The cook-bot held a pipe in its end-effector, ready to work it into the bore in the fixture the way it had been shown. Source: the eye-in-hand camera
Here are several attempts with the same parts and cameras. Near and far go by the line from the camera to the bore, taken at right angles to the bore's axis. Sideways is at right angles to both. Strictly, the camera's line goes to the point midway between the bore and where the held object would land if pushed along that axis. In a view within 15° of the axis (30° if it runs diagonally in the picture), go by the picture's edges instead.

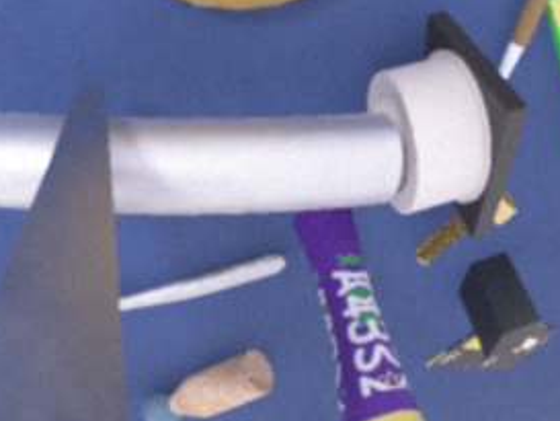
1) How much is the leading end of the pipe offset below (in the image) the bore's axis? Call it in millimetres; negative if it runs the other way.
+3.5
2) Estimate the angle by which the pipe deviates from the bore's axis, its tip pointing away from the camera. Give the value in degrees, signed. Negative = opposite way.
+8.2
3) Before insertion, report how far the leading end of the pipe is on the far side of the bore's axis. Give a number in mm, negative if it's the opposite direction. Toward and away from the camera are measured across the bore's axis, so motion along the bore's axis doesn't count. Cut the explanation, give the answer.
-11.7

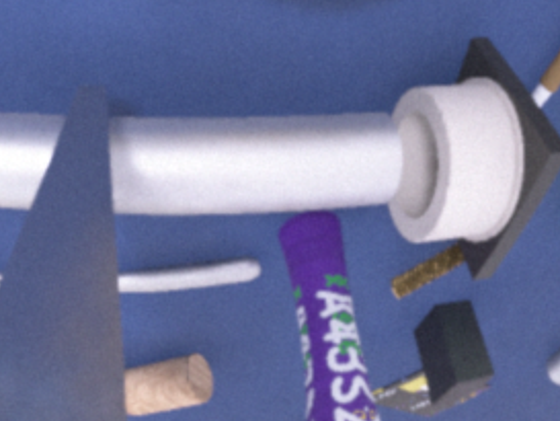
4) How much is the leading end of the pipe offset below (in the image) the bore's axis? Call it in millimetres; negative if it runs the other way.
-2.7
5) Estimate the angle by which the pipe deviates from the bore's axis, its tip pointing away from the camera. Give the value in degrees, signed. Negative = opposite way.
+1.9
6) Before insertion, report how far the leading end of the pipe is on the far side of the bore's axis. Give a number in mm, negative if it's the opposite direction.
+0.7

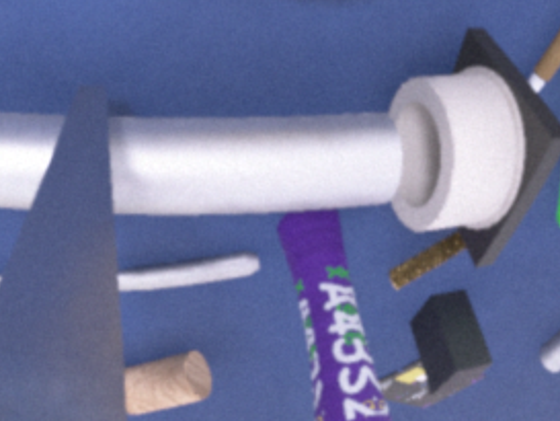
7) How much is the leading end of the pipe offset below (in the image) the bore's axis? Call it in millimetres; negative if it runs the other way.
0.0
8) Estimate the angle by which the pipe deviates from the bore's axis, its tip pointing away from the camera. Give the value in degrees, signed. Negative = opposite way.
0.0
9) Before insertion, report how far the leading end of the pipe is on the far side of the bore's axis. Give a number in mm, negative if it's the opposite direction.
0.0
